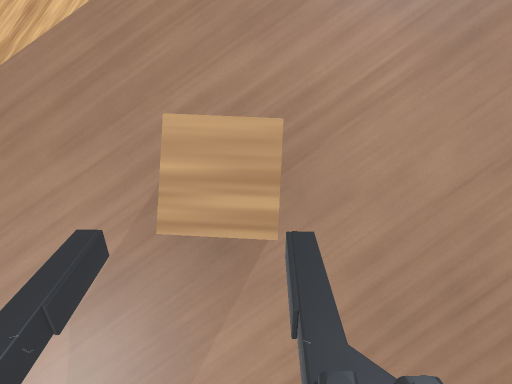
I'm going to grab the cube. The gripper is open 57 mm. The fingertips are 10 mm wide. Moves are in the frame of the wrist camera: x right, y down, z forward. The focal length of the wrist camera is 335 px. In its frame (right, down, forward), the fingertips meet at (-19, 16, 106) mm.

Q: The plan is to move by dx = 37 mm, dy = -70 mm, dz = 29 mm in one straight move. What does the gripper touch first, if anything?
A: The cube
